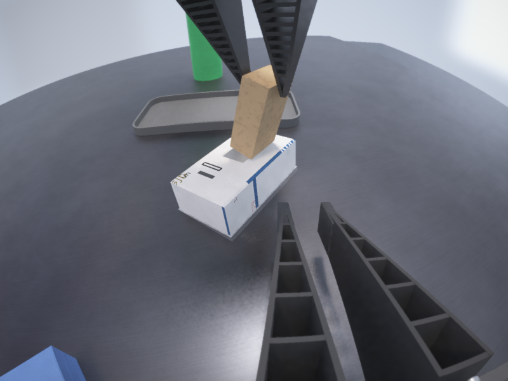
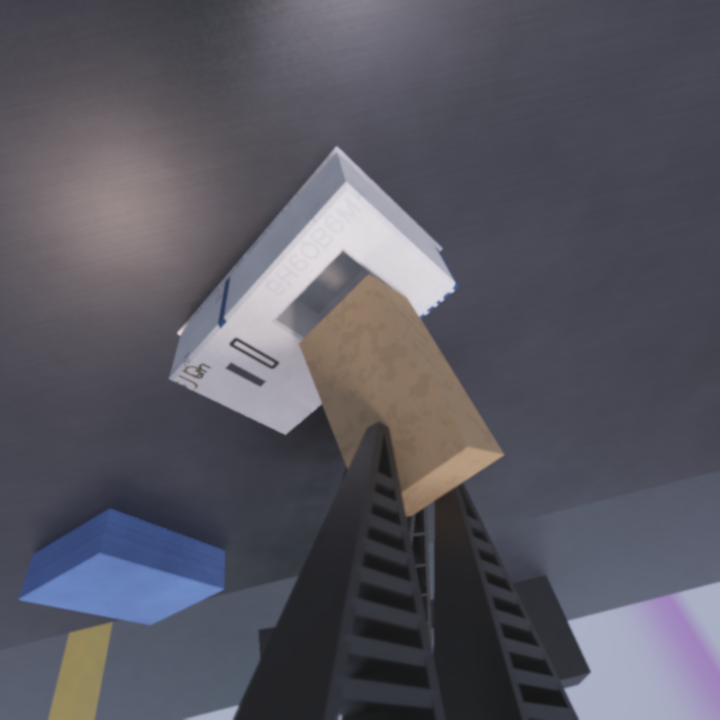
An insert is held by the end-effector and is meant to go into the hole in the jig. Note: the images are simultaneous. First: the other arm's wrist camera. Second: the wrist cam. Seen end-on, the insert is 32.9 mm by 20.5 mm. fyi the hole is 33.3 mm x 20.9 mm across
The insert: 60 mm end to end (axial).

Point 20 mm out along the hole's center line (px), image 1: (242, 126)
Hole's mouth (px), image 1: (245, 148)
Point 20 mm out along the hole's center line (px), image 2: (337, 343)

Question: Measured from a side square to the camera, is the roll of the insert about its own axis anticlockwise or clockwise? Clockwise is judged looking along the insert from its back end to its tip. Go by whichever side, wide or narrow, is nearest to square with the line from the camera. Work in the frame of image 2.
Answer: Anticlockwise
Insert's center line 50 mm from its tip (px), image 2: (419, 452)
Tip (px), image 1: (252, 143)
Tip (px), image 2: (353, 320)
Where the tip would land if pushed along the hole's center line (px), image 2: (351, 311)
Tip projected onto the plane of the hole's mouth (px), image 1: (253, 148)
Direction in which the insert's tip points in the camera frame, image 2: [-0.36, -0.75, 0.55]
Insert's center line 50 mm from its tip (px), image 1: (266, 88)
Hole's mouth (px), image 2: (332, 305)

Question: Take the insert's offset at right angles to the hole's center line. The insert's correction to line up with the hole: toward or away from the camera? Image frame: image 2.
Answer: Toward

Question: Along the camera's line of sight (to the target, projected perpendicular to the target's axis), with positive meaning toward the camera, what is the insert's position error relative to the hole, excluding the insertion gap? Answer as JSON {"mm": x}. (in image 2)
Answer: {"mm": -3.6}

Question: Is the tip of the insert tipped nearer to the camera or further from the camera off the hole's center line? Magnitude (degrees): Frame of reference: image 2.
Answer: Nearer, 14°

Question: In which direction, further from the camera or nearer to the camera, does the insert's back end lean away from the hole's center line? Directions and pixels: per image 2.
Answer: Further
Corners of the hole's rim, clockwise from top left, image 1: (221, 155), (246, 136), (267, 142), (243, 162)

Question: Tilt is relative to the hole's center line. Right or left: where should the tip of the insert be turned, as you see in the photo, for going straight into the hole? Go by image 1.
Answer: right
